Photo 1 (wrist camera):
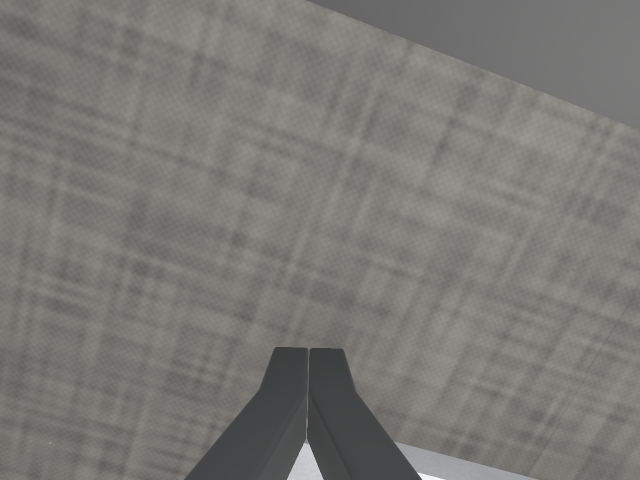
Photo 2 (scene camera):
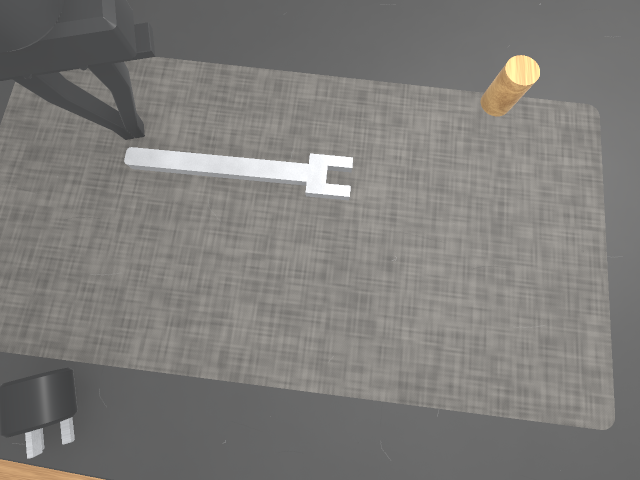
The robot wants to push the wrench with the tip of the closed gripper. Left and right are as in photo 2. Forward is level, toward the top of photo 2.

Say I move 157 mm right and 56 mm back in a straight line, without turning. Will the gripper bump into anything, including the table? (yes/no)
yes
